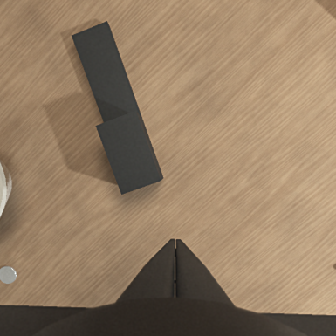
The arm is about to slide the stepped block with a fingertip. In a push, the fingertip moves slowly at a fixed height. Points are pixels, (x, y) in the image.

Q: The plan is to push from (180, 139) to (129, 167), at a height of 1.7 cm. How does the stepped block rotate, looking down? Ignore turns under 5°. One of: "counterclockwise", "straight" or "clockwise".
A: clockwise
